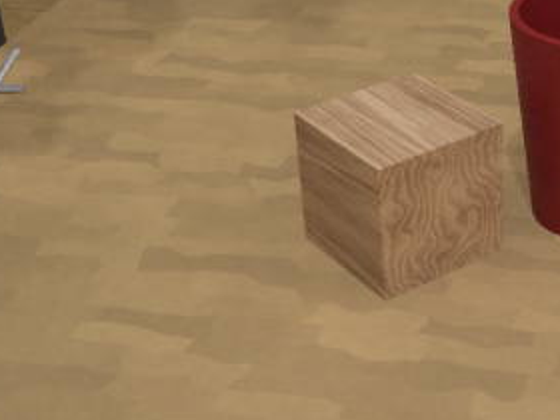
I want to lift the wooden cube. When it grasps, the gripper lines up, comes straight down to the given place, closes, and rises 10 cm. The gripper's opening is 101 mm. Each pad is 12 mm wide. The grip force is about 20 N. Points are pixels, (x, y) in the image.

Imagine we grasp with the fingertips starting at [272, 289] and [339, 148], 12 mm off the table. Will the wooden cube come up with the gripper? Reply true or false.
false
